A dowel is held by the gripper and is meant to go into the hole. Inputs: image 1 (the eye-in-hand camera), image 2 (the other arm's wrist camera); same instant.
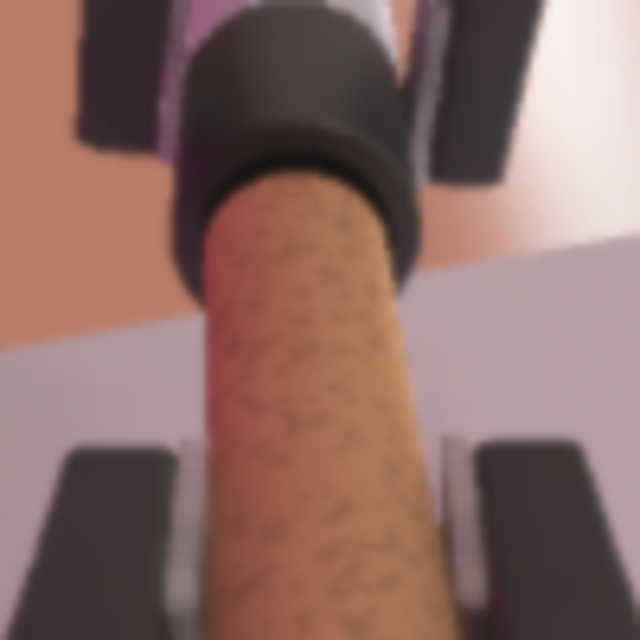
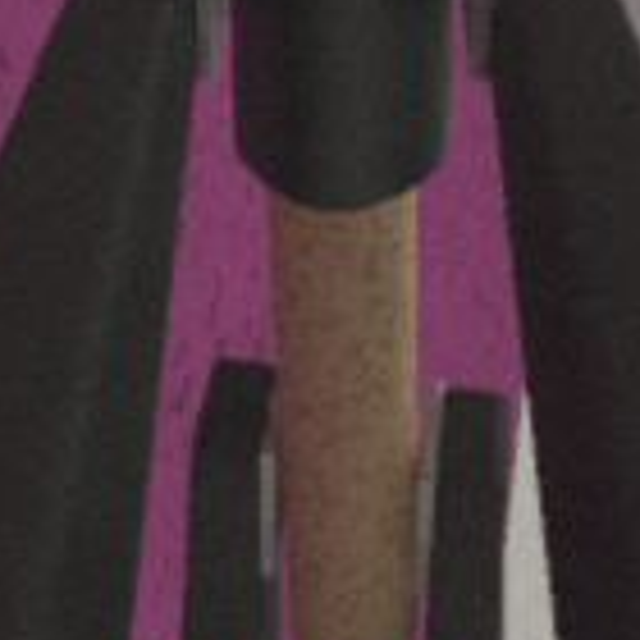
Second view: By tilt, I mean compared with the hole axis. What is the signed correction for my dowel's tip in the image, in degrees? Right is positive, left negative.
1.6°
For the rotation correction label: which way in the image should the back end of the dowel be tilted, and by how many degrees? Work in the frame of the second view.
Left, 1.6°
